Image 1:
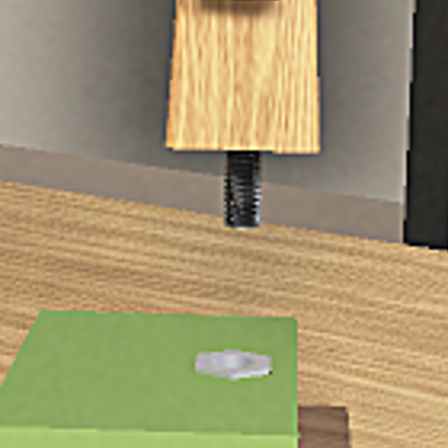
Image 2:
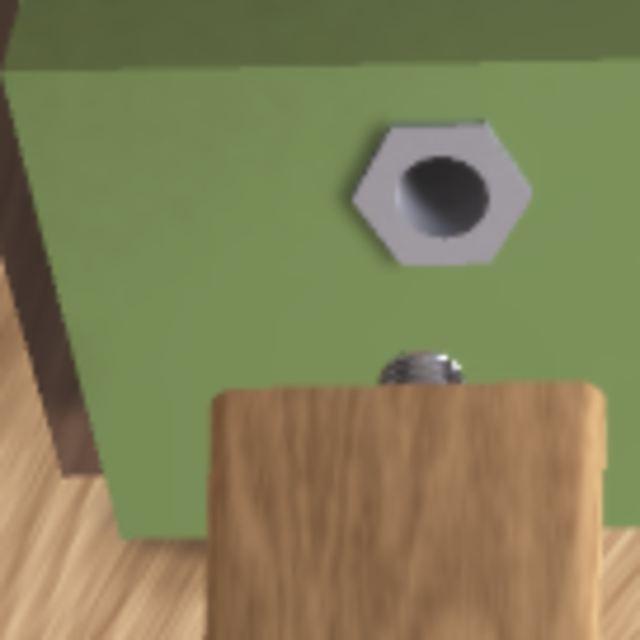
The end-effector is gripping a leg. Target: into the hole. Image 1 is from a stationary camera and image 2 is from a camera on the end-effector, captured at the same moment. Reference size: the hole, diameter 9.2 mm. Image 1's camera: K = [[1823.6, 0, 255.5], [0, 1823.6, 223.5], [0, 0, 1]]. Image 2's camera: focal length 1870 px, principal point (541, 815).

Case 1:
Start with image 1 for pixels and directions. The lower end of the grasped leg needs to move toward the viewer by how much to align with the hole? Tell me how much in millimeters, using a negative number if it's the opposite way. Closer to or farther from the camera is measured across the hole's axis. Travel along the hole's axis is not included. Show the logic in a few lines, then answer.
Image 1: leading end at (241, 225), hole at (232, 361)
Image 2: leading end at (421, 384), hole at (442, 198)
Let g be the gap along the axis, d the offset away from image 1's camera, and s the offset to the right in image 1
s ≈ 1.0 mm
In image 1 it looks 28.0 mm out along the axis: 0.96 g + 0.29 d = 28.0
In image 2 it looks -1.5 mm across the axis (right is positive): -1.0 d - 0.09 s = -1.5
Solving: g = 28.7 mm, d = 1.4 mm
Answer: 1.4
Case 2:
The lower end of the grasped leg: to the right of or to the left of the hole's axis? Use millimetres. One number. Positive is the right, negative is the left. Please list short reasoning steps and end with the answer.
Leading end at (241, 225), hole at (232, 361)
Gap along the axis ≈ 28.8 mm
Pushed straight in, it lands at (237, 359)
Its miss has a component of 4.9 px to the right
Scale that way ≈ 4.8 px/mm
Offset = 4.9 / 4.8 = 1.0 mm
Answer: 1.0
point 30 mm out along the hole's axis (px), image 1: (236, 220)
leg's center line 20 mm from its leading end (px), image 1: (244, 129)
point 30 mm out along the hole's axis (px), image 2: (438, 401)
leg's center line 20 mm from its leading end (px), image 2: (417, 545)
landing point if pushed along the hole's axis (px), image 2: (426, 189)
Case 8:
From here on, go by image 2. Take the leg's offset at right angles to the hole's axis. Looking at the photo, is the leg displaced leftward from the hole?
Yes
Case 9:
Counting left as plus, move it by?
-1.5 mm
